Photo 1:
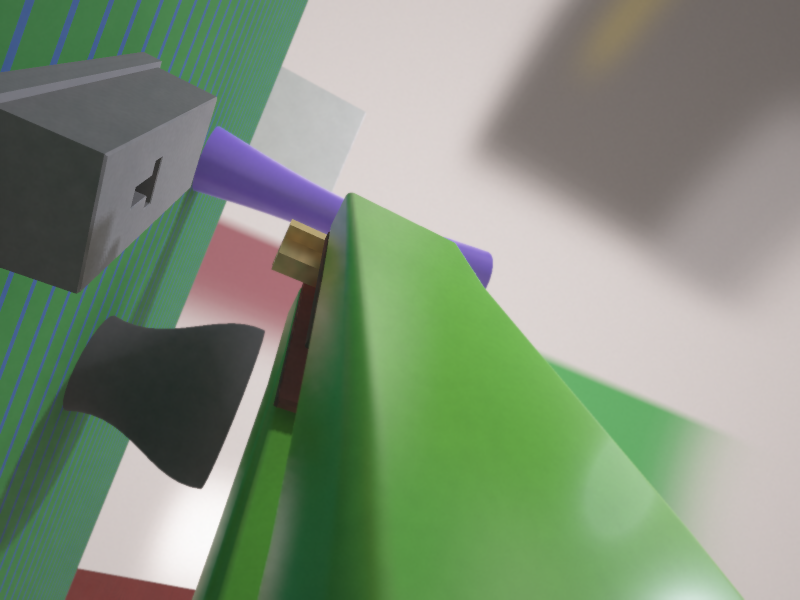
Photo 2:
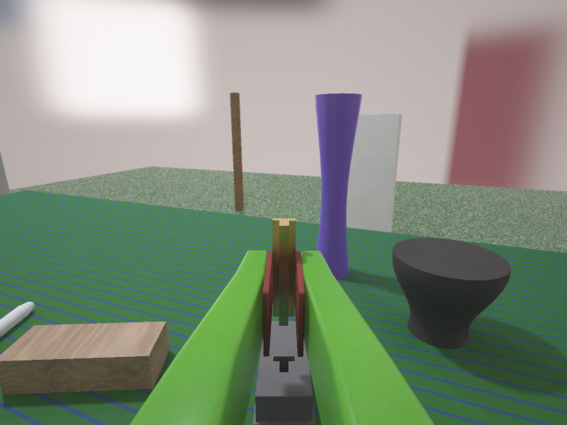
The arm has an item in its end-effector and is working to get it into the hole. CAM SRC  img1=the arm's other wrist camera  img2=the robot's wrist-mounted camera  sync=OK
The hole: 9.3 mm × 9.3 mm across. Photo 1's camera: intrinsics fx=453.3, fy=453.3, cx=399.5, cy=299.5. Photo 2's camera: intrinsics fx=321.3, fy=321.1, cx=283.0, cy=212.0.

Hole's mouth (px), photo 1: (145, 189)
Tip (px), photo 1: (279, 249)
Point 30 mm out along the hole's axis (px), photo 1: (313, 260)
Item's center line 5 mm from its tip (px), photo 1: (305, 260)
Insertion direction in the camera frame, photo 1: [-0.88, -0.37, -0.29]
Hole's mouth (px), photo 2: (284, 363)
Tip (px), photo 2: (283, 319)
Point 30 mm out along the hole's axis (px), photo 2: (283, 303)
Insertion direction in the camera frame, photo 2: [0.00, 0.96, 0.27]
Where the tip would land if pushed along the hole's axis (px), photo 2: (283, 366)
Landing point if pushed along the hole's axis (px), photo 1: (141, 191)
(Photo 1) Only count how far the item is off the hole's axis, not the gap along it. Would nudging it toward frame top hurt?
No
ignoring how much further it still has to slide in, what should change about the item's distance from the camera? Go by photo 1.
make it farther
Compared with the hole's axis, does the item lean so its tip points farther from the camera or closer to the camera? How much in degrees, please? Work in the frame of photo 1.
0°
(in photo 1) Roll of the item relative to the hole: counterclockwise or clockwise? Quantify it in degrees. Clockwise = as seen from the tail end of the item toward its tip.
0°
